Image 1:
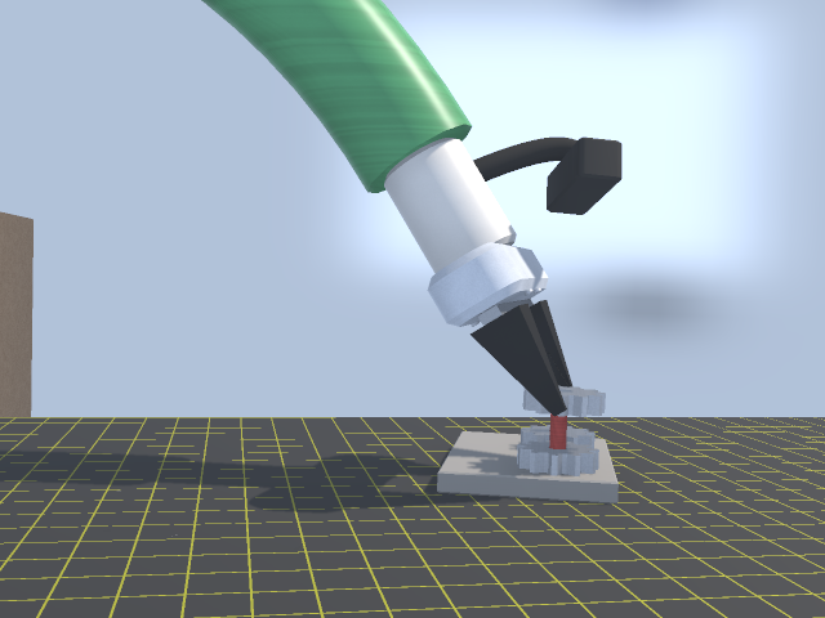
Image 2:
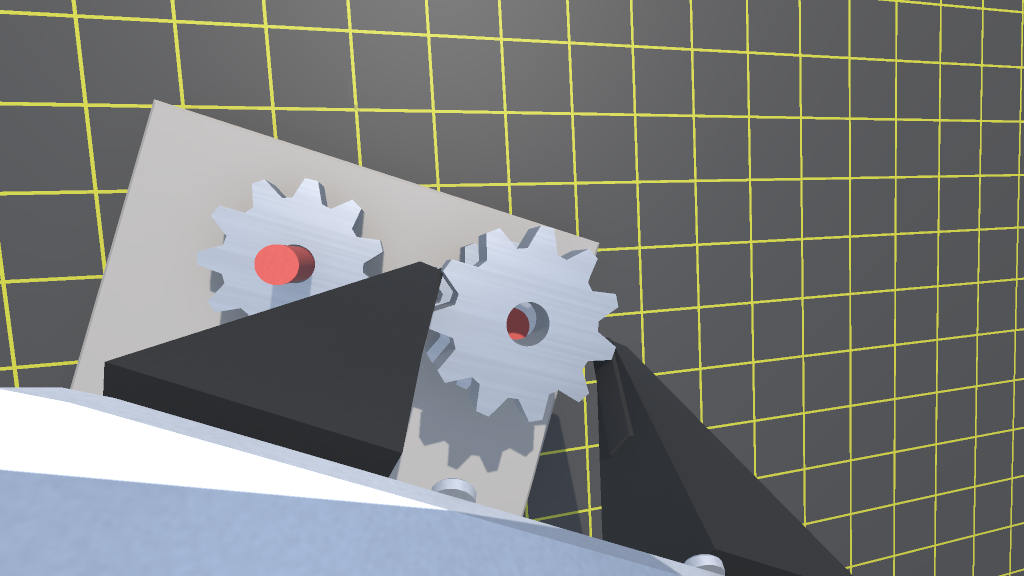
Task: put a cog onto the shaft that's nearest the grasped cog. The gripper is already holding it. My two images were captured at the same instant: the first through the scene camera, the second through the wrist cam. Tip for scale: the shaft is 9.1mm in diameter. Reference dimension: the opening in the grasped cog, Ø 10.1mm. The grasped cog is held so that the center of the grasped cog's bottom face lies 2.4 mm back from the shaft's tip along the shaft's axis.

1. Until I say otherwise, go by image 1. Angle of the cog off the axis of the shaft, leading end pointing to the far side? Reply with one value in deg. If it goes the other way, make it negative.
0
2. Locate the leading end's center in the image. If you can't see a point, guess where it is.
(563, 410)
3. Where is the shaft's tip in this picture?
(559, 414)
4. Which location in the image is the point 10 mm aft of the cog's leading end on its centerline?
(564, 392)
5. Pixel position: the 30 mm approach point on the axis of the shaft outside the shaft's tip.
(560, 360)
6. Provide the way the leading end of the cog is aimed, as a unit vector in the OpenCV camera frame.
[-0.05, 1.00, 0.05]
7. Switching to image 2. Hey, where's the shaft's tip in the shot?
(511, 326)
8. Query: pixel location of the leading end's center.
(516, 319)
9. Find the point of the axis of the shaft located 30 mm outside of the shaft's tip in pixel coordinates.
(546, 347)
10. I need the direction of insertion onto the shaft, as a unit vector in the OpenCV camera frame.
[-0.24, -0.06, 0.97]
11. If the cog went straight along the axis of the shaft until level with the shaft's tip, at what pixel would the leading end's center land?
(514, 318)
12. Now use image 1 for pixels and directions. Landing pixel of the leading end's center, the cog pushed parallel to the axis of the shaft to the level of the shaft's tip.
(563, 414)
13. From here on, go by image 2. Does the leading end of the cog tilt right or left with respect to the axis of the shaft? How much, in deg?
Left, 1°
